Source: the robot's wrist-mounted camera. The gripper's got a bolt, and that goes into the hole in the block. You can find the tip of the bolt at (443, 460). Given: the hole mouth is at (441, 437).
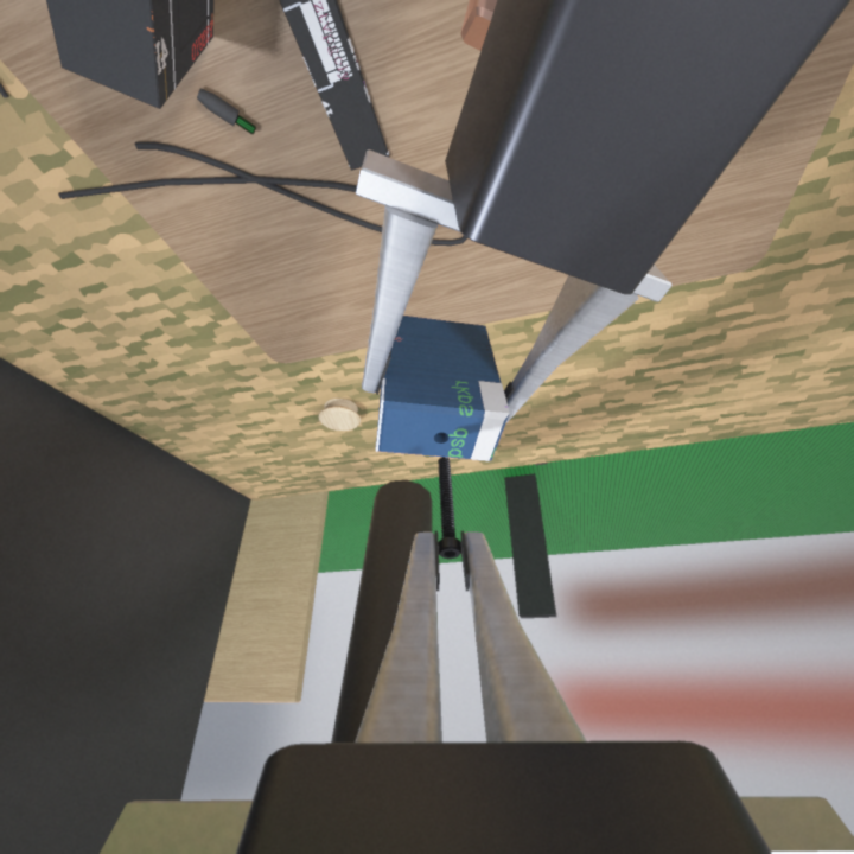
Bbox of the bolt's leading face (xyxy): [437, 456, 449, 464]
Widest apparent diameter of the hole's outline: 15 px
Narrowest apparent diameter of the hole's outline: 11 px
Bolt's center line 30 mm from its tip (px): (449, 543)
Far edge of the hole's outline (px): (441, 443)
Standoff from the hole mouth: 11.9 mm
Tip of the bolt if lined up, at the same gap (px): (443, 463)
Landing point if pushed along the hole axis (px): (441, 434)
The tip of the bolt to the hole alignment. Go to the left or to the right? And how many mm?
Left, 0.2 mm
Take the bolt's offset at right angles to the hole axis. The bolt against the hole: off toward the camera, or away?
toward the camera
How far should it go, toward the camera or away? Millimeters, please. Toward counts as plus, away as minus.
-1.6 mm
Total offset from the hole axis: 1.6 mm
